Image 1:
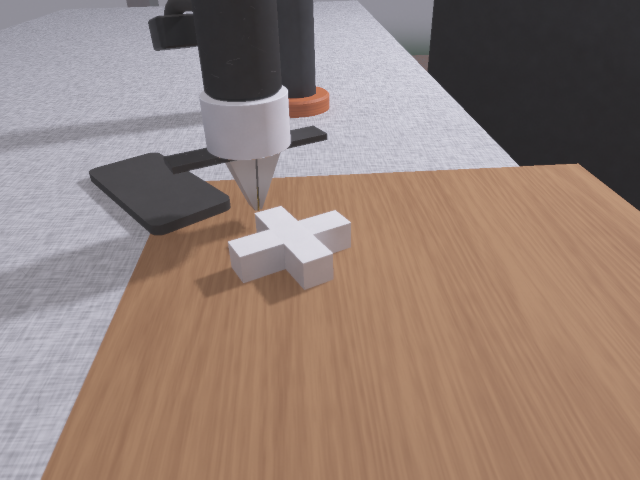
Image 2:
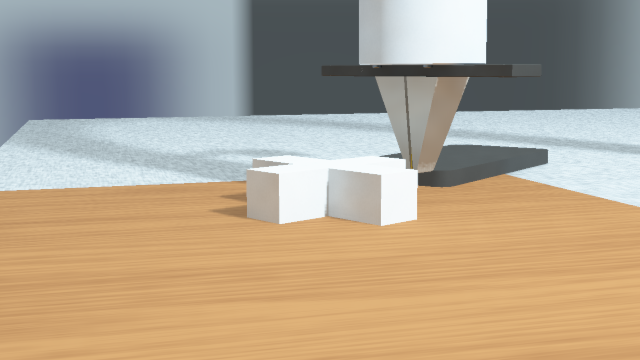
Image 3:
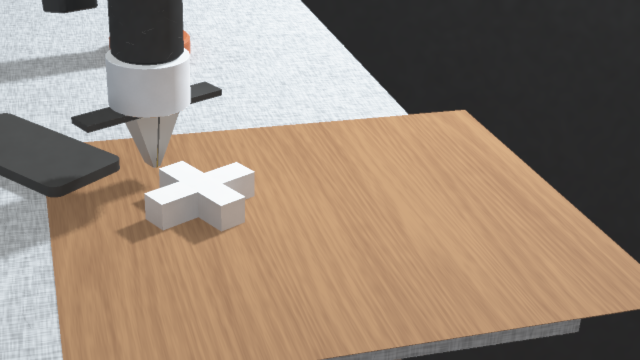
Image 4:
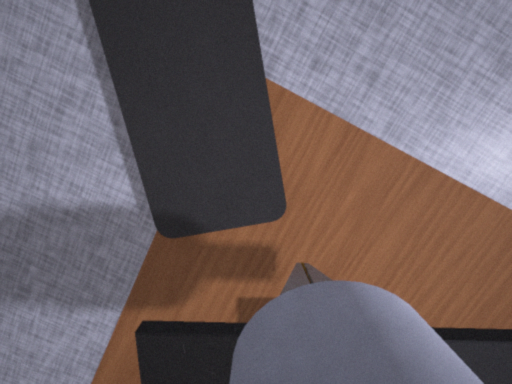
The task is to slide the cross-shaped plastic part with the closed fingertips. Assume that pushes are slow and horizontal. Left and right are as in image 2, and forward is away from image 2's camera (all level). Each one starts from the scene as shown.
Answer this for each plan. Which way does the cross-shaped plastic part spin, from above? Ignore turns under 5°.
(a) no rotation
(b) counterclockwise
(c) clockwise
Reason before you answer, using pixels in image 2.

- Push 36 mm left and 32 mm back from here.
Center of mass: (329, 187)
Path: (420, 171) to (354, 180)
Looking along the push, its line passes 1 mm right of the center of mass.
That leaves almost no lever to turn it.
Answer: a

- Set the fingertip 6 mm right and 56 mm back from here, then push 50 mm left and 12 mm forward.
Center of mass: (329, 187)
Path: (448, 186) to (338, 183)
Looking along the push, its line passes 1 mm right of the center of mass.
That leaves almost no lever to turn it.
Answer: a

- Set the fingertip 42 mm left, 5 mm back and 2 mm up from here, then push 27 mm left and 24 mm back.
Center of mass: (329, 187)
Path: (341, 169) to (287, 175)
Looking along the push, its line passes 25 mm right of the center of mass.
Pushing on the right turns it counterclockwise.
Answer: b
